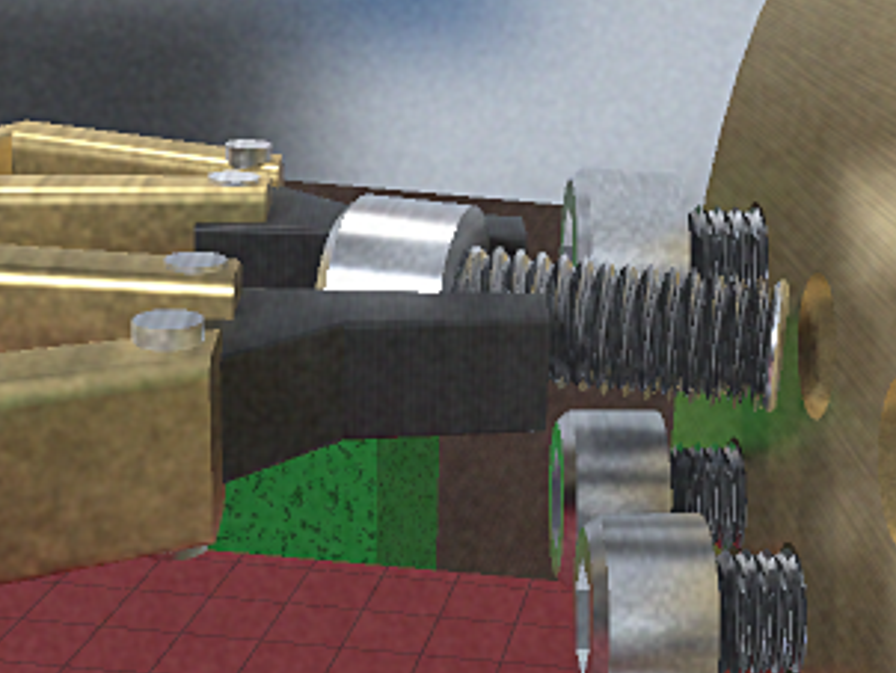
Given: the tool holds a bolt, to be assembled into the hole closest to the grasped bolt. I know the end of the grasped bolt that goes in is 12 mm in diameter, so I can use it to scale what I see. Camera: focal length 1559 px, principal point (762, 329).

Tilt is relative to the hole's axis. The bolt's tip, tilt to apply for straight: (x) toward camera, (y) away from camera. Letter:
y
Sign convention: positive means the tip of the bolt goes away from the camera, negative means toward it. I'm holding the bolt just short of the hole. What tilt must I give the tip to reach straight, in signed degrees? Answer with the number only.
16.1
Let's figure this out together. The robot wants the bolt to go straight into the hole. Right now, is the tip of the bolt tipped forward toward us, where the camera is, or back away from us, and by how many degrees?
Forward toward us, 16.1 degrees.
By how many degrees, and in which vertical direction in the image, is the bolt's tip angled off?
5.6° down
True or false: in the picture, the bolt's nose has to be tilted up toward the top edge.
True
